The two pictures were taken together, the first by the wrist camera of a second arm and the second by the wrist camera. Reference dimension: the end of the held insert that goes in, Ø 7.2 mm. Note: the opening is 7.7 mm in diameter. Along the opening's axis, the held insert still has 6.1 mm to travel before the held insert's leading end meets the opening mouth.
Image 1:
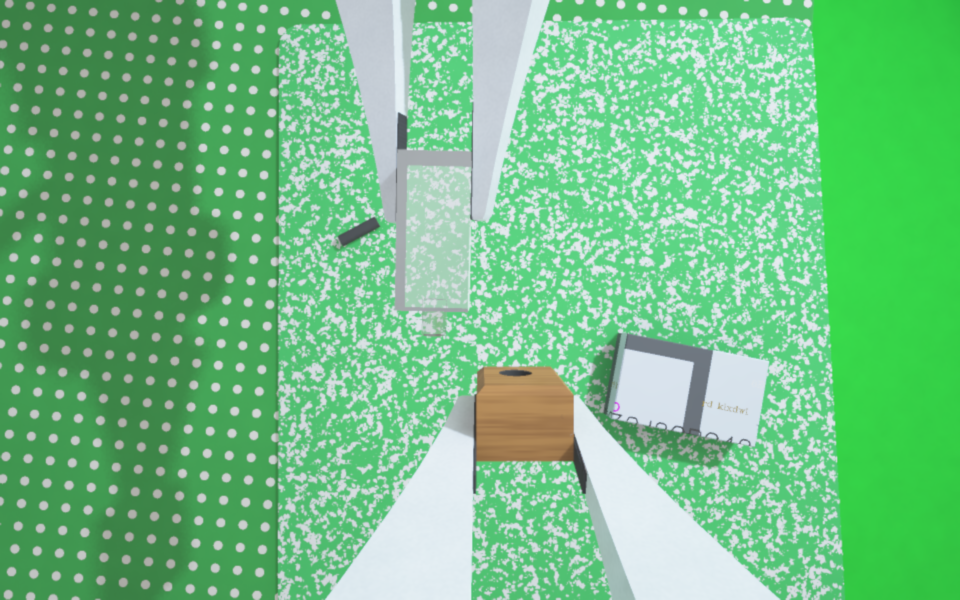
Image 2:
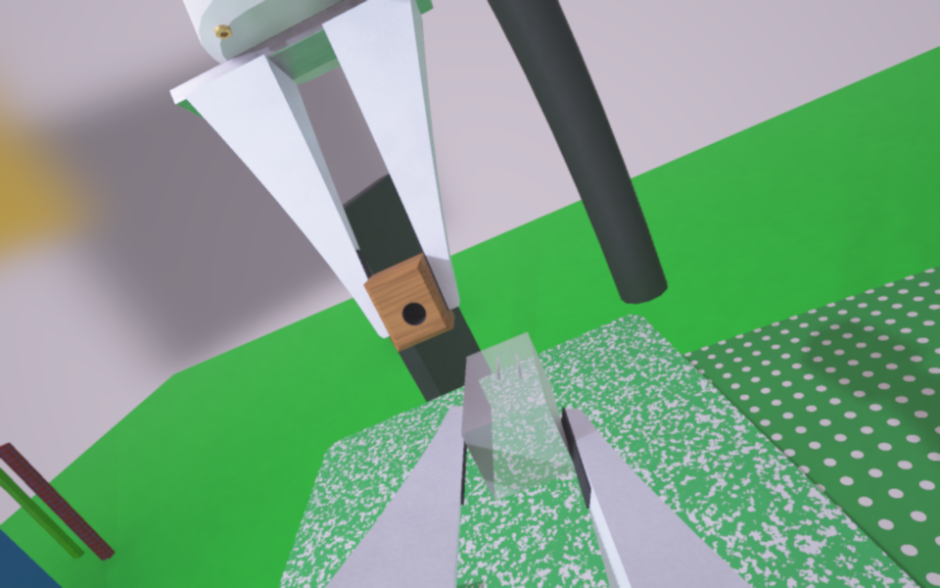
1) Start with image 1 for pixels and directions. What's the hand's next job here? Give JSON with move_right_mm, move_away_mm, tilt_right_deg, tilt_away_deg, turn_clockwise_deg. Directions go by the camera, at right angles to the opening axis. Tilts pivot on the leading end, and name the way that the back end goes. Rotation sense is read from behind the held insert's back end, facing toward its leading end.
{"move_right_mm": 21.7, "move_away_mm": -25.6, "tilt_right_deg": -1, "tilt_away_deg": -1, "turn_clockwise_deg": 0}
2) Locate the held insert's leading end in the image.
(433, 335)
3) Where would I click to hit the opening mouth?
(515, 372)
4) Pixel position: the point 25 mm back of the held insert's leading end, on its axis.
(435, 249)
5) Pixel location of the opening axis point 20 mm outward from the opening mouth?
(515, 290)
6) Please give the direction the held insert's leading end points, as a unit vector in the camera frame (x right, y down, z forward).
[-0.02, 1.00, 0.04]
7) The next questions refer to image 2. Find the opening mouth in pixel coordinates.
(414, 314)
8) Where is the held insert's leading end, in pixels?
(507, 360)
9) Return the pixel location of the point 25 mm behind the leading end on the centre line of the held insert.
(512, 397)
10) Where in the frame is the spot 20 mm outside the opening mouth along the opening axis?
(406, 334)
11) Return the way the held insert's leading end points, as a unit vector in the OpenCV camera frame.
[0.02, -0.27, 0.96]
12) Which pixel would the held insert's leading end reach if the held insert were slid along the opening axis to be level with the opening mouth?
(506, 353)
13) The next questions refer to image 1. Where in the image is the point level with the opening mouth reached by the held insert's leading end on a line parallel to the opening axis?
(433, 355)
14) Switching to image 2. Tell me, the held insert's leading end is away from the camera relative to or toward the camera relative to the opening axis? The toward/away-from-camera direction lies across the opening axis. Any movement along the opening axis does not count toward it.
Away
